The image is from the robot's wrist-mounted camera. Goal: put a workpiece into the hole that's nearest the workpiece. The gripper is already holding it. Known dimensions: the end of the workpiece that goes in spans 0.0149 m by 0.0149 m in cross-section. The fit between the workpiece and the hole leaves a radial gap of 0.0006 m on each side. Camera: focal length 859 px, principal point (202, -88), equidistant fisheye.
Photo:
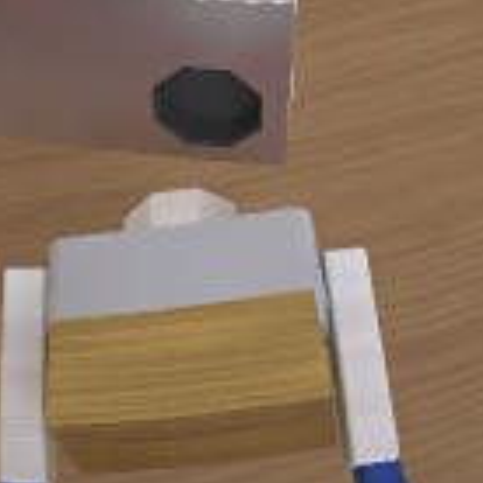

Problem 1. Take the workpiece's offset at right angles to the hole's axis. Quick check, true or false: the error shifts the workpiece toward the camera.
True
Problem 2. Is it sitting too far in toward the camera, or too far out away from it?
Too far in toward the camera
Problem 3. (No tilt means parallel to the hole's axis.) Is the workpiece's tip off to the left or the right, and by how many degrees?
The left, 12°
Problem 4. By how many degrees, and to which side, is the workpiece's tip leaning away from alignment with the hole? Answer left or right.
12 degrees, left
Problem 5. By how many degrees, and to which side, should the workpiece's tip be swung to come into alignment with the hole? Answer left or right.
12 degrees, right
